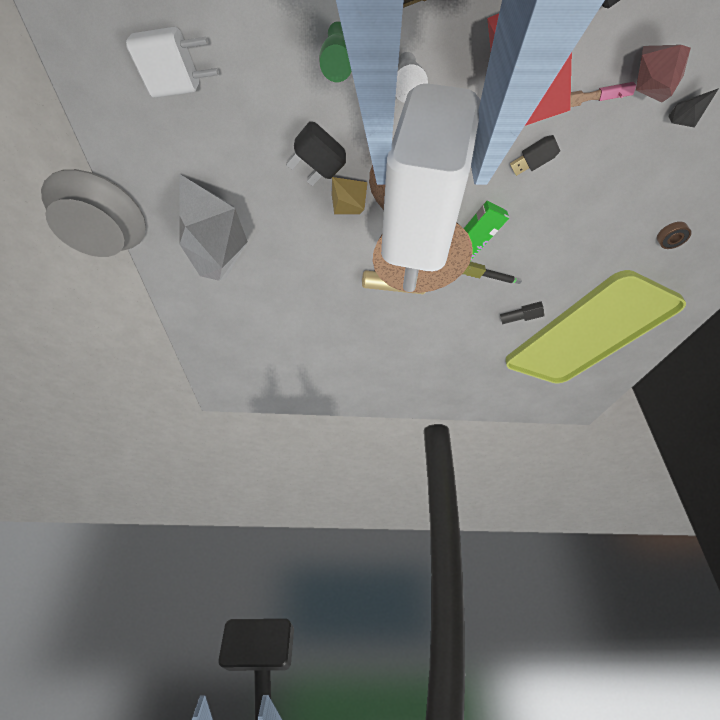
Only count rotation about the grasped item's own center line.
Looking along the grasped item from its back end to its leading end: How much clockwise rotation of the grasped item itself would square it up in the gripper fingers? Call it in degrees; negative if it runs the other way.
-13
